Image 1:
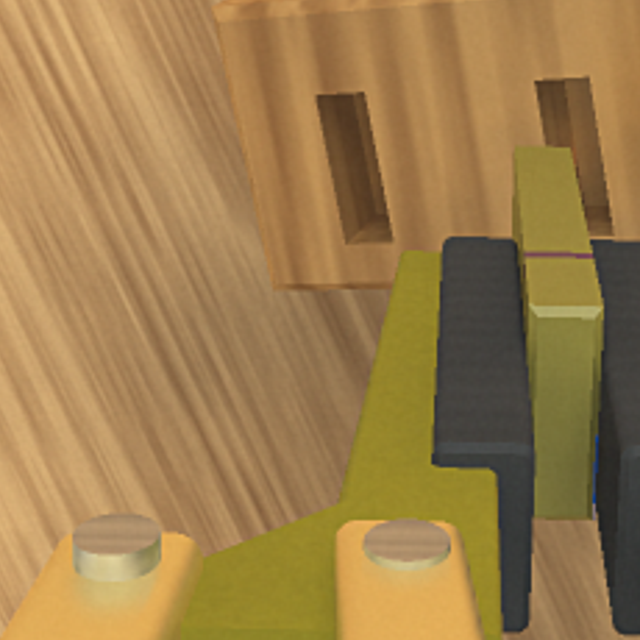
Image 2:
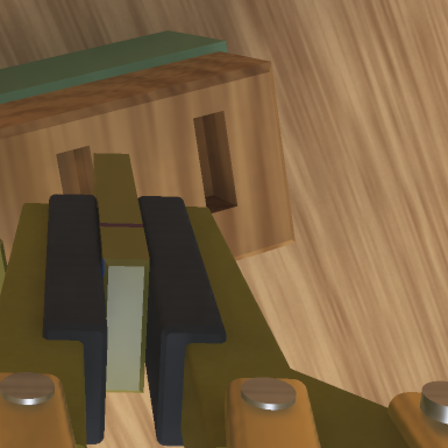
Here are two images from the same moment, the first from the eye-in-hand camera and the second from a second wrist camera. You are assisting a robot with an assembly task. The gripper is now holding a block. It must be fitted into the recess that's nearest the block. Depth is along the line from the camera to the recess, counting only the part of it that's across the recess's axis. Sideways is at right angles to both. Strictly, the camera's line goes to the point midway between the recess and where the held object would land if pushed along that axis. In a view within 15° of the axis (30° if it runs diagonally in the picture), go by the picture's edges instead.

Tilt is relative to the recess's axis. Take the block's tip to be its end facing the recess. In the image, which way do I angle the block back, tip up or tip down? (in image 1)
Tip up
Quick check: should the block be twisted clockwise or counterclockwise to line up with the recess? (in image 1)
counterclockwise
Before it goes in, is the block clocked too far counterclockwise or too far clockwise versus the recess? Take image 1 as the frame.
clockwise
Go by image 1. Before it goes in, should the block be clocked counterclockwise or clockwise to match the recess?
counterclockwise
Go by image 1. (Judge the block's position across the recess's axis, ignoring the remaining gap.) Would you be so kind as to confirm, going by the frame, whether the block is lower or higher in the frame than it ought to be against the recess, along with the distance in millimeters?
Lower, 2 mm
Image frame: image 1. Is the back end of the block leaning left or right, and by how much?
Right, 20°
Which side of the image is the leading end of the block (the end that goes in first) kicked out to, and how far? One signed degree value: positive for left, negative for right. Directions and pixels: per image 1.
20°
